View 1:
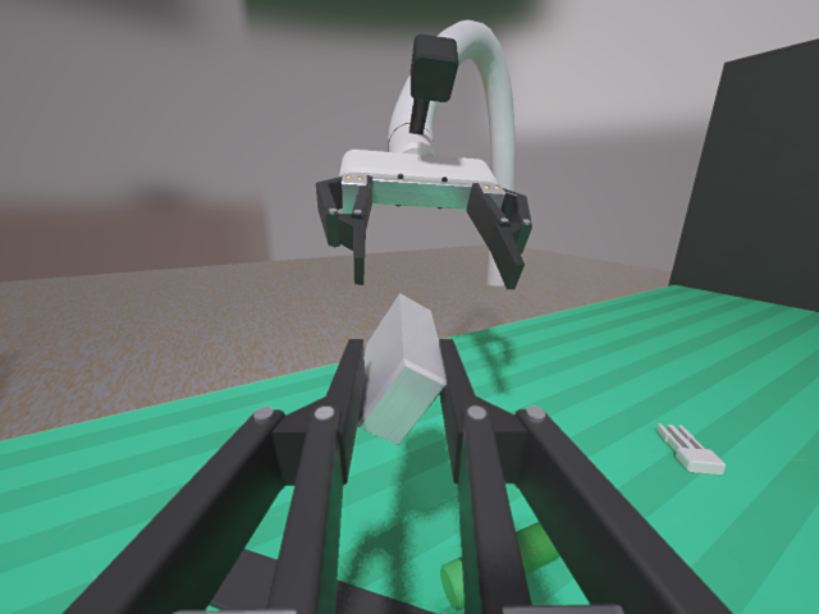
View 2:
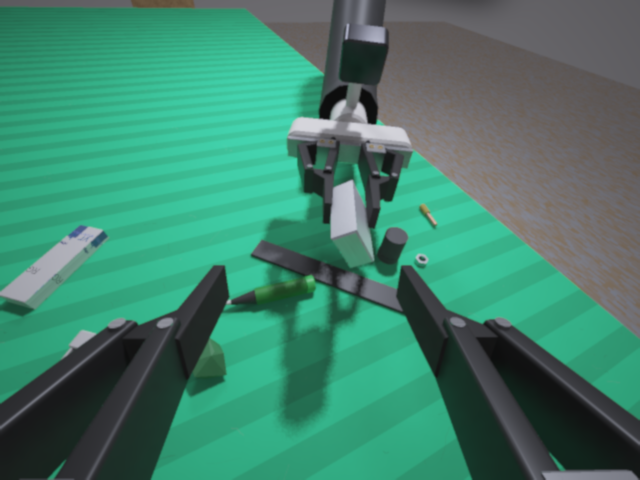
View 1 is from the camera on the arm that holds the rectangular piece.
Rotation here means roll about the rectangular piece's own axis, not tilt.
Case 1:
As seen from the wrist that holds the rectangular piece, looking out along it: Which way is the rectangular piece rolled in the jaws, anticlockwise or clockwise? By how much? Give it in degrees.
32° clockwise
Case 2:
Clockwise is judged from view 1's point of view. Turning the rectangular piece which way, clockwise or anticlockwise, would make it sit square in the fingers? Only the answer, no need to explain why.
Anticlockwise
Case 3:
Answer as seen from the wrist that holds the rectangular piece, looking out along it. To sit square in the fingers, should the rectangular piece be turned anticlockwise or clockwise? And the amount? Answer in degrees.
32° anticlockwise
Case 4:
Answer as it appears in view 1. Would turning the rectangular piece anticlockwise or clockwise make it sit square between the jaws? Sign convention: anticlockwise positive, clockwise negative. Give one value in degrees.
32
